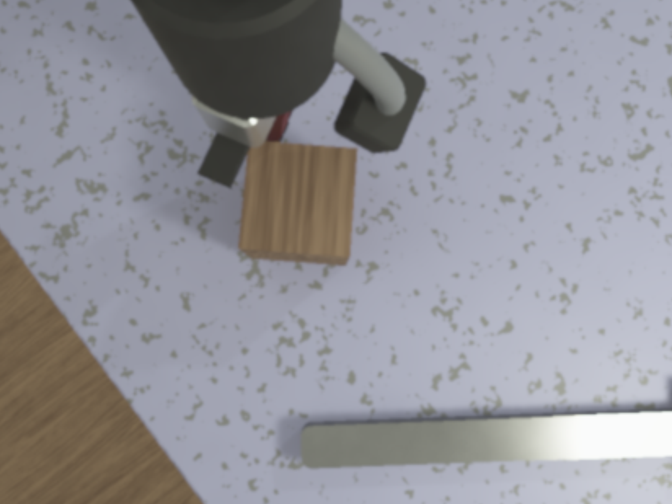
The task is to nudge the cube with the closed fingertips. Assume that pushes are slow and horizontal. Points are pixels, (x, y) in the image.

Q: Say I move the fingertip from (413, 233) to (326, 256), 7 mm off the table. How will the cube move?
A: It slides, and turns clockwise by about 30° (seen from above).
